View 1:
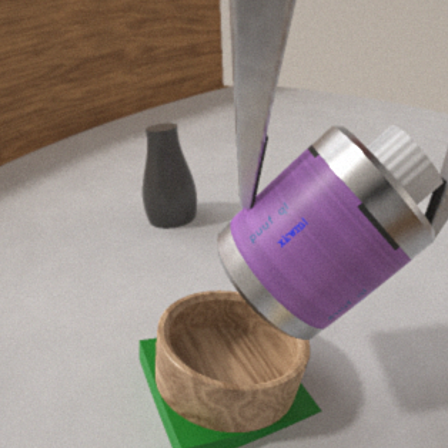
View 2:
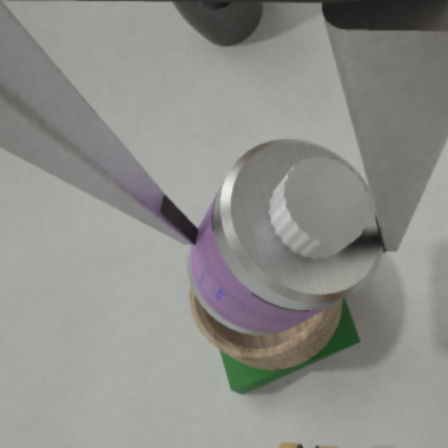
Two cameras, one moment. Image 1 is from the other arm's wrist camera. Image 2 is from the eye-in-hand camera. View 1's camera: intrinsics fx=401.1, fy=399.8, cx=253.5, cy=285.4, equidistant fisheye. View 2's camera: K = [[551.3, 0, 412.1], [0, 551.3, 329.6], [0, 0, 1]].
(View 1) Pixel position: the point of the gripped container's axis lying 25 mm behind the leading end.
(321, 237)
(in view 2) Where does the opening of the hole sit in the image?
(260, 287)
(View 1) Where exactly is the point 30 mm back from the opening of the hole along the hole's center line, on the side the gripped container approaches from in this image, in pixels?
(250, 262)
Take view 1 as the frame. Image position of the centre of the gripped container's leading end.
(265, 285)
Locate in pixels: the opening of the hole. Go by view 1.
(235, 332)
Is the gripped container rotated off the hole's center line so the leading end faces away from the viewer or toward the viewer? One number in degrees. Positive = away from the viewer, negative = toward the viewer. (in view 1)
-5
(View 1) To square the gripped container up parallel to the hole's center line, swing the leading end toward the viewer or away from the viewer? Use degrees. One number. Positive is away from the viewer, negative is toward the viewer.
5
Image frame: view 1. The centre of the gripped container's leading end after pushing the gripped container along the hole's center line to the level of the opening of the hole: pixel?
(252, 337)
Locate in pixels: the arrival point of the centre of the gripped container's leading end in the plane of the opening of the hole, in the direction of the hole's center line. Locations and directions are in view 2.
(275, 292)
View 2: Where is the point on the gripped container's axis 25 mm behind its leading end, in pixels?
(279, 249)
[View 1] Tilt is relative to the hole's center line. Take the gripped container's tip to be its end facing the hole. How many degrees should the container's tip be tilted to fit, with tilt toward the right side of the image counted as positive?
33°
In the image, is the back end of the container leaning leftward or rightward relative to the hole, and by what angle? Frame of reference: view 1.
Rightward, 33°
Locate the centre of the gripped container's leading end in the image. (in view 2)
(257, 270)
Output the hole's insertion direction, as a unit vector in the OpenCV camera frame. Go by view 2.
[0.05, 0.26, 0.96]
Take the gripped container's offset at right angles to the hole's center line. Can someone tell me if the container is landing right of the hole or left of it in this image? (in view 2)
It's landing right of it.
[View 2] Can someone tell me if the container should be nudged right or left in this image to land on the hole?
It should be nudged left.
